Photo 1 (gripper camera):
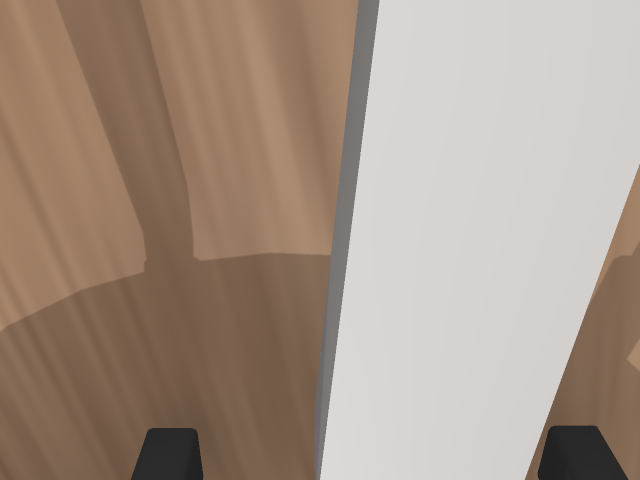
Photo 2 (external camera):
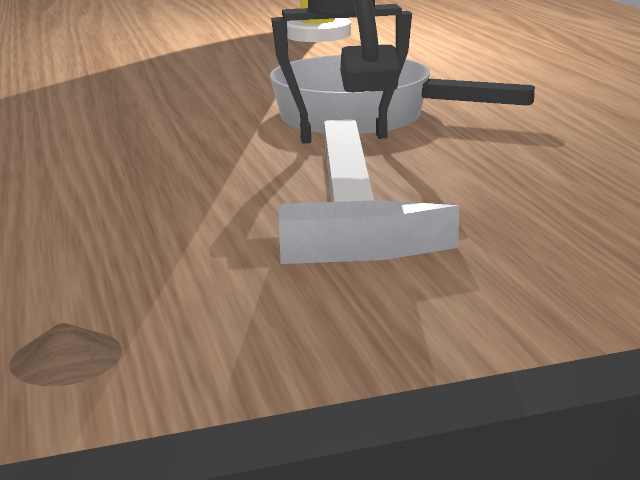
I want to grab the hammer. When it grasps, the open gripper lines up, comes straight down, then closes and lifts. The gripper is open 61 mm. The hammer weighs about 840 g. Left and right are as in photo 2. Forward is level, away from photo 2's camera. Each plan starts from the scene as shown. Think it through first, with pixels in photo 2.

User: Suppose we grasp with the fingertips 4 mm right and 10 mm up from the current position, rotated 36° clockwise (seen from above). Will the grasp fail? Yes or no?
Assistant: Open fingertips: (319, 124) and (378, 132)
Their height above the table: 16 mm
Way in: clear.
The fingers overlap it by 8 mm from their tips.
They meet a corner or a slope.
That's too steep for friction to hold.
Answer: Yes

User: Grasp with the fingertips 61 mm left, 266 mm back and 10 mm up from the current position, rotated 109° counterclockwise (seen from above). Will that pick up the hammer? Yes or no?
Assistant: Open fingertips: (243, 231) and (278, 262)
Their height above the table: 15 mm
Way in: clear.
Between the pads: nothing. They close 8 mm to the side of it.
Answer: No

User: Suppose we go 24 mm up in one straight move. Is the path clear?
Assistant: Path of the gripper's tip: (344, 139) to (343, 113)
Height above the table: 6 mm to 30 mm
Nothing is in the way.
Answer: Yes.

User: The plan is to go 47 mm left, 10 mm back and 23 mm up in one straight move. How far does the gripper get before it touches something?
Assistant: Path of the gripper's tip: (344, 139) to (290, 118)
Height above the table: 6 mm to 29 mm
After 24 mm, a finger hits the hammer at (355, 128).
Answer: About 24 mm
